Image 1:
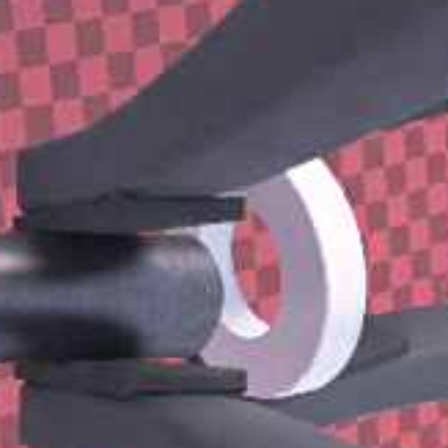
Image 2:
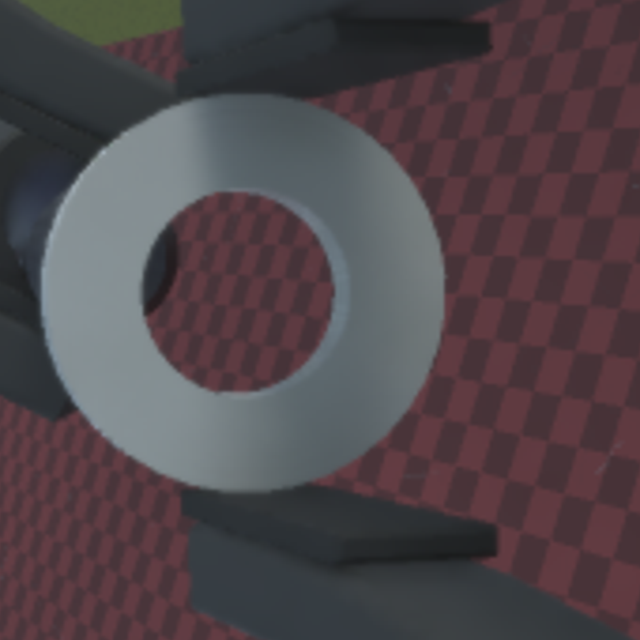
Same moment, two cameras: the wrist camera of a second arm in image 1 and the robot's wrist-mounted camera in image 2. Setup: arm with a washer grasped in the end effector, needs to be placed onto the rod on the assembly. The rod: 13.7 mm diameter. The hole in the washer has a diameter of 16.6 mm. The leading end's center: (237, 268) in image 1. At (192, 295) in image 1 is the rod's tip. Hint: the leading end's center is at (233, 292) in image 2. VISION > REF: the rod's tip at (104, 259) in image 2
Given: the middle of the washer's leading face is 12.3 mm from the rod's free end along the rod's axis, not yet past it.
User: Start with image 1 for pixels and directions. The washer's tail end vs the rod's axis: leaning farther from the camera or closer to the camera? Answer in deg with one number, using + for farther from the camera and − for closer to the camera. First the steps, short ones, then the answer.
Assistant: Leading end at (237, 268)
10 mm back along its center line: (310, 255)
If it were straight, that would be at (308, 268)
The difference has a component of 3.3 px closer to the camera
At about 5.78 px/mm, that's 3.3 / 5.78 = 0.6 mm
Its tail end leans asin(0.6 / 10) = 3° that way, so its leading end points farther from the camera
Answer: -3

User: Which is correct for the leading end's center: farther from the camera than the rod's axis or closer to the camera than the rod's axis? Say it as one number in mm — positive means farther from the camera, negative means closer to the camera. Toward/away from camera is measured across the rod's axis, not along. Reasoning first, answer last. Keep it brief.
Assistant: Leading end at (237, 268), rod at (192, 295)
Gap along the axis ≈ 12.3 mm
Pushed straight on, it lands at (147, 269)
Its miss has a component of 44.9 px farther from the camera
Scale that way ≈ 5.25 px/mm
Offset = 44.9 / 5.25 = 8.6 mm
Answer: +8.6

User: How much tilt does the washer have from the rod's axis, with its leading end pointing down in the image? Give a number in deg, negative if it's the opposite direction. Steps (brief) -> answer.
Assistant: Leading end at (237, 268)
10 mm back along its center line: (310, 255)
If it were straight, that would be at (308, 268)
The difference has a component of 13.4 px up in the image
At about 8.27 px/mm, that's 13.4 / 8.27 = 1.6 mm
Its tail end leans asin(1.6 / 10) = 9° that way, so its leading end points down in the image
Answer: +9

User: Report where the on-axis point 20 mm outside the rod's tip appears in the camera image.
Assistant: (344, 293)

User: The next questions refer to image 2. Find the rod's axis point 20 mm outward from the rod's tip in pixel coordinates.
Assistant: (136, 298)

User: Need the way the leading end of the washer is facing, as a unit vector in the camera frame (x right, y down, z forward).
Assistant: [0.00, 0.00, 1.00]

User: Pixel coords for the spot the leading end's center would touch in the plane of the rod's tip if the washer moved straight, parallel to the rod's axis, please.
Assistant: (206, 269)
